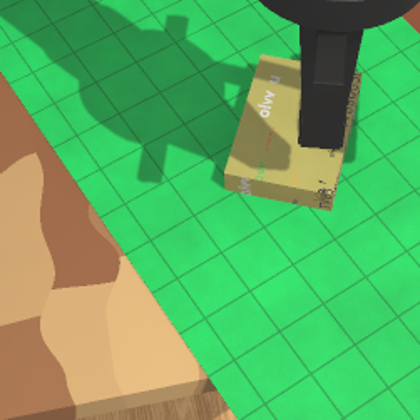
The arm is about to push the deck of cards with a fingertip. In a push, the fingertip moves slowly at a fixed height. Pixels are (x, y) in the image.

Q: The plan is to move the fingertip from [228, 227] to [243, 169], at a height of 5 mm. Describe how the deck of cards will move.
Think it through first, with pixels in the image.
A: In the image, it goes mostly up.
The center of mass is at [295, 130].
The push's line passes left of the center of mass.
Pushing up, left of the center of mass, turns it clockwise.
Answer: It slides, and turns clockwise by about 10° (seen from above).
